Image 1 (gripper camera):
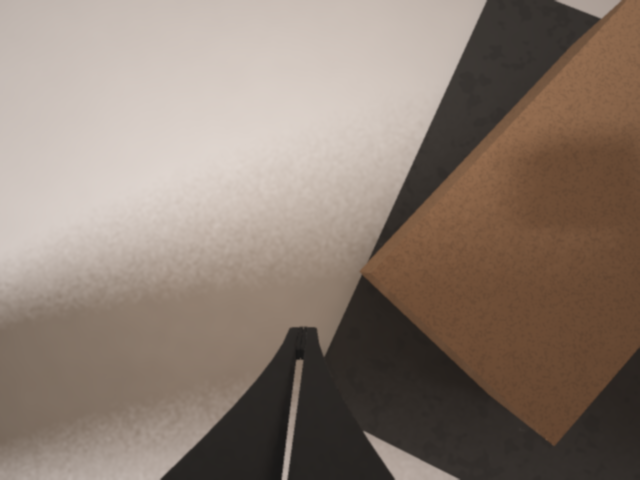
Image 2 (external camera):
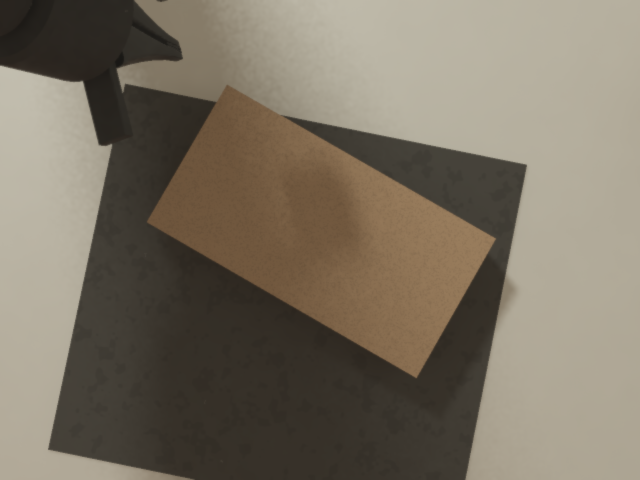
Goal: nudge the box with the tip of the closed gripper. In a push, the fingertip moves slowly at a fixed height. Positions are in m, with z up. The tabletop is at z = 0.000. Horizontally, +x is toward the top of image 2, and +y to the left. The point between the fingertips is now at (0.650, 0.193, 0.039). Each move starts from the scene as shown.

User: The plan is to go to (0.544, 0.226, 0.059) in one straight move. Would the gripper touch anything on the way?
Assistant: No

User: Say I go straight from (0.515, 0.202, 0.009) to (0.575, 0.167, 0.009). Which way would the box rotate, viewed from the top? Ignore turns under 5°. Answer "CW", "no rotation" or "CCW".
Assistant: CW

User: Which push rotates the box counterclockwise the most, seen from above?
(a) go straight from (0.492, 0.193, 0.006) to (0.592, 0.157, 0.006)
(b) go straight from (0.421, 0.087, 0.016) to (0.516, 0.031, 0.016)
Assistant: (b)

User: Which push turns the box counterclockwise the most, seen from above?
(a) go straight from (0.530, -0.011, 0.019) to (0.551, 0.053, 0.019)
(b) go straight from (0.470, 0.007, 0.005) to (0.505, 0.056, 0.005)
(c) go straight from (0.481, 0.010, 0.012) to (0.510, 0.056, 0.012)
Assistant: (a)

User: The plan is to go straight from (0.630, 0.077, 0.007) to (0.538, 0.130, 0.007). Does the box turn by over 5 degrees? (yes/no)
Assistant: yes

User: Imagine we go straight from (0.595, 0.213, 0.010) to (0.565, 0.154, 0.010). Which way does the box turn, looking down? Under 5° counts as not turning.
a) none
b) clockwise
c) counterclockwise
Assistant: a

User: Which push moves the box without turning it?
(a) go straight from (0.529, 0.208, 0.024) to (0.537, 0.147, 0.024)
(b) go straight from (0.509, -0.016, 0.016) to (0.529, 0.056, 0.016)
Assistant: (b)

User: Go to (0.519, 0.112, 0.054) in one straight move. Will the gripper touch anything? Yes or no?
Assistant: Yes

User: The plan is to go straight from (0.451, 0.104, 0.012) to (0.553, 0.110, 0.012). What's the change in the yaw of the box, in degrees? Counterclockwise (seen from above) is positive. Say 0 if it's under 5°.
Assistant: 0

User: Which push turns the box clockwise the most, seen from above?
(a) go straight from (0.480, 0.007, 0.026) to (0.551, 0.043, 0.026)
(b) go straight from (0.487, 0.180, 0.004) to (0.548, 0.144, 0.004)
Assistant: (b)

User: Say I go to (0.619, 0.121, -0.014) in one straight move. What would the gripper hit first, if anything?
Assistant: The box
